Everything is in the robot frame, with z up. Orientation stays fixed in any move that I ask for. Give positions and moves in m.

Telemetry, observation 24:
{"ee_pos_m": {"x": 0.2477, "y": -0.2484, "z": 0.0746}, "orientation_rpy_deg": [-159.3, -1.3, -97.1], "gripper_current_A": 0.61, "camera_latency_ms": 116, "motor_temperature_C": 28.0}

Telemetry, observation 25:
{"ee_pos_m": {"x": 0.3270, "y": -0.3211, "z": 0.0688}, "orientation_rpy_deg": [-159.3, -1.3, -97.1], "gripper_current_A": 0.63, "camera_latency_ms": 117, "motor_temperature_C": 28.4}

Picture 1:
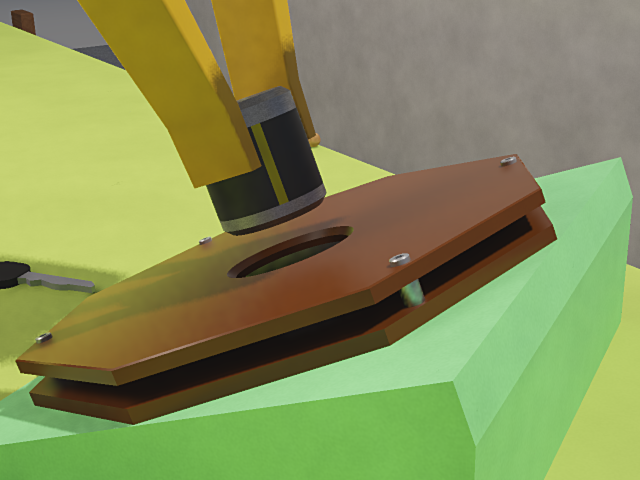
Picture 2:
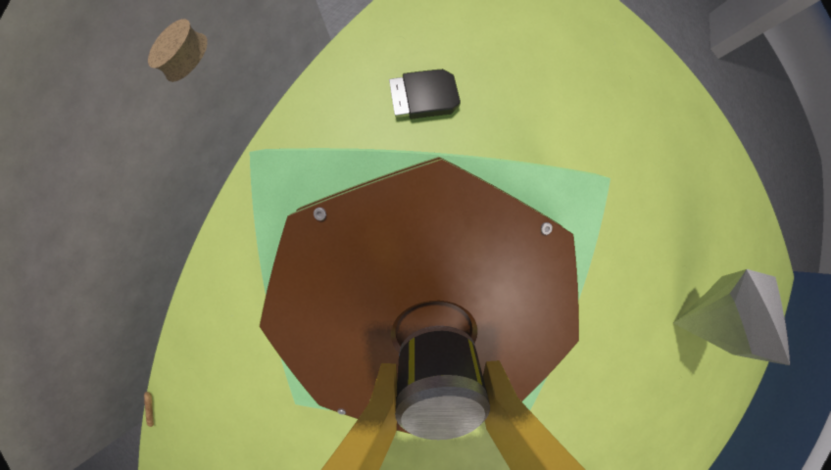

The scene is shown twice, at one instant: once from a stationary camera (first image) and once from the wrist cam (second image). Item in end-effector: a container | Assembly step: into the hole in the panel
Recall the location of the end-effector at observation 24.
{"x": 0.2477, "y": -0.2484, "z": 0.0746}
